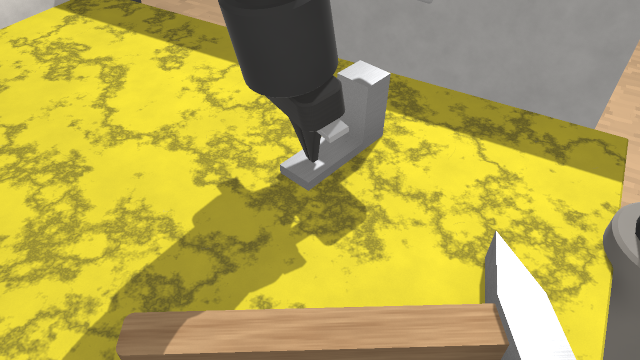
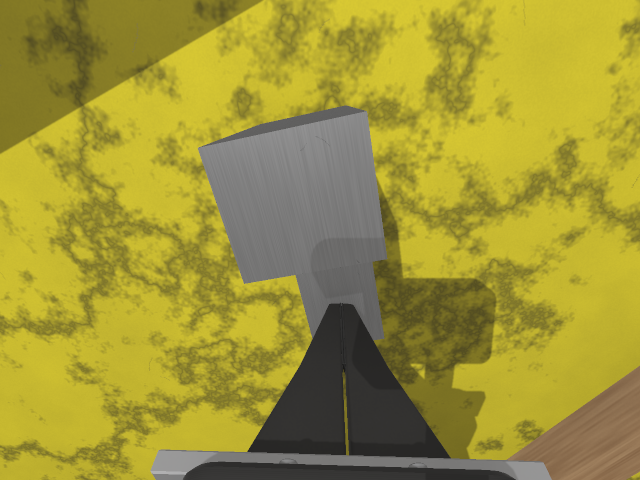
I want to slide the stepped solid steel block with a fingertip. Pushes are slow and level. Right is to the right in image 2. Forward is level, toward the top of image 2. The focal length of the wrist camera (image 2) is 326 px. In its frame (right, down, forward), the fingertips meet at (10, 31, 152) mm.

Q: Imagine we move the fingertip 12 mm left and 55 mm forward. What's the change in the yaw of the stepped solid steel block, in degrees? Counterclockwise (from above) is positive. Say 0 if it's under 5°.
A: 0
